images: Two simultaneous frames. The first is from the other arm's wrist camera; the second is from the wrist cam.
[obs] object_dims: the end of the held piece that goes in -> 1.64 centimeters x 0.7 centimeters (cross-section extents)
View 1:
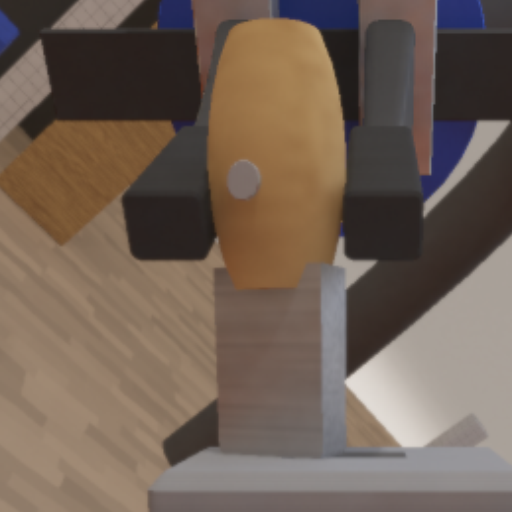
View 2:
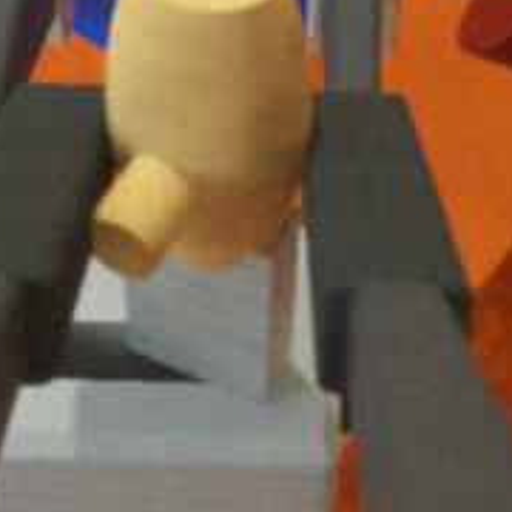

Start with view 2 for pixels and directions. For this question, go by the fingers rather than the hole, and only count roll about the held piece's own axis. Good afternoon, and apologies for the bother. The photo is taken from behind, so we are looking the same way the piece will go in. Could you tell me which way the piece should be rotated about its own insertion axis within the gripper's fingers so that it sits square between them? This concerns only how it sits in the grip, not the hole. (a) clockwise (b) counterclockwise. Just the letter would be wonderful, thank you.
b
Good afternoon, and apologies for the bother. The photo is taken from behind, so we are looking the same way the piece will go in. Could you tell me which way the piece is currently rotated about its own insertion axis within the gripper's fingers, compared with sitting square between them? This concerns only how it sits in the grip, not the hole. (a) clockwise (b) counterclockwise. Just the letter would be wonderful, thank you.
a
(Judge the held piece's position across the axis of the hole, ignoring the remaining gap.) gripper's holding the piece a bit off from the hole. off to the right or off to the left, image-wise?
to the right
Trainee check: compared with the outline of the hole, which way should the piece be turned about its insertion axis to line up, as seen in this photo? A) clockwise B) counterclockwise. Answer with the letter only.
B
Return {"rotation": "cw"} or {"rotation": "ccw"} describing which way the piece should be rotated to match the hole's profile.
{"rotation": "ccw"}
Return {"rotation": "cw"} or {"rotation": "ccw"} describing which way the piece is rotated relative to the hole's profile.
{"rotation": "cw"}
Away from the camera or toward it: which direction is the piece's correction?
Away from the camera.
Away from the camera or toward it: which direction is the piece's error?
Toward the camera.
